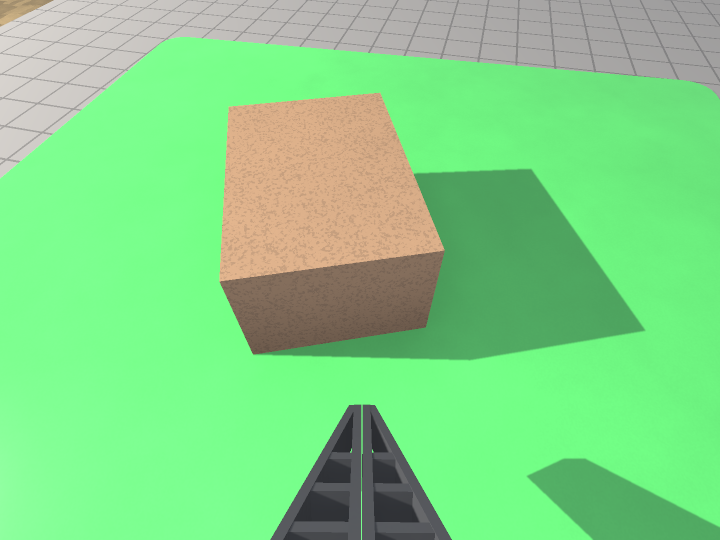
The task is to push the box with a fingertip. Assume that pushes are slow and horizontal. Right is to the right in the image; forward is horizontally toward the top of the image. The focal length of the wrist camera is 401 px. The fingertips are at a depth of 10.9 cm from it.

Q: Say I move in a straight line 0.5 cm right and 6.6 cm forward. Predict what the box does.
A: It slides, and turns counterclockwise by about 10° (seen from above).
